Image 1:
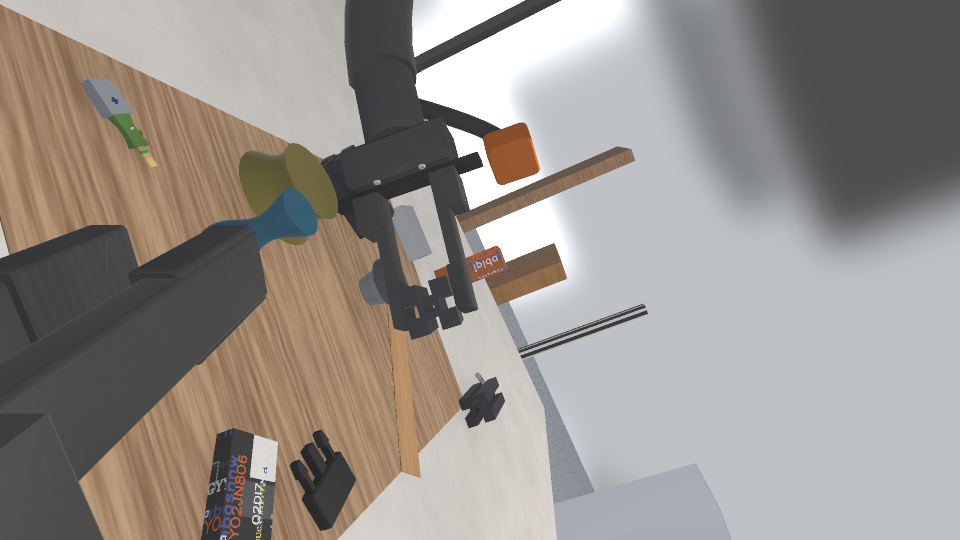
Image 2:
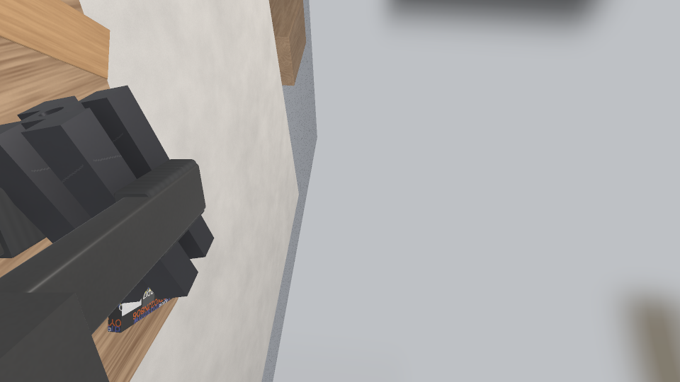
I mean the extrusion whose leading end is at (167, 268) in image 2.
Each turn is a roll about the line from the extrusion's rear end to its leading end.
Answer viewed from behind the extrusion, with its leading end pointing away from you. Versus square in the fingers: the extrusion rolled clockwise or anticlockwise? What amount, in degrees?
1° clockwise

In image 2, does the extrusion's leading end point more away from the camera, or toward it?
Away

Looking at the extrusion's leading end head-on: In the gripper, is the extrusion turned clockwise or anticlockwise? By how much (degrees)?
1° anticlockwise
